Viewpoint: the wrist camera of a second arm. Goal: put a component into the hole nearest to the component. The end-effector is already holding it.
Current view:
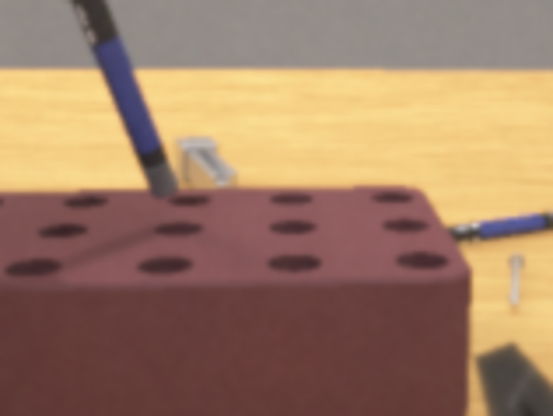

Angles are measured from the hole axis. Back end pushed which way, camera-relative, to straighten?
Away from the camera.
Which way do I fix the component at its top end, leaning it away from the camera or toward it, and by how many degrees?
Away from the camera, 10°
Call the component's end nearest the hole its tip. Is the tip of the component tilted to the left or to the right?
The tip is tilted to the right.
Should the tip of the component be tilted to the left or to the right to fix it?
The tip should be tilted to the left.
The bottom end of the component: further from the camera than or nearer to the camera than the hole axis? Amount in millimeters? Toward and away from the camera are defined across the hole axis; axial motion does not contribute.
Can't tell exactly from this view: somewhere between 4.0 mm nearer and 13.0 mm further. A closer look or another angle would help.
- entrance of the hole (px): [178, 229]
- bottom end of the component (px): [166, 192]
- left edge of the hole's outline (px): [153, 230]
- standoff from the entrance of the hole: 10.2 mm
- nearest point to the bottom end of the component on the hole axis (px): [177, 197]
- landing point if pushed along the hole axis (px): [167, 224]
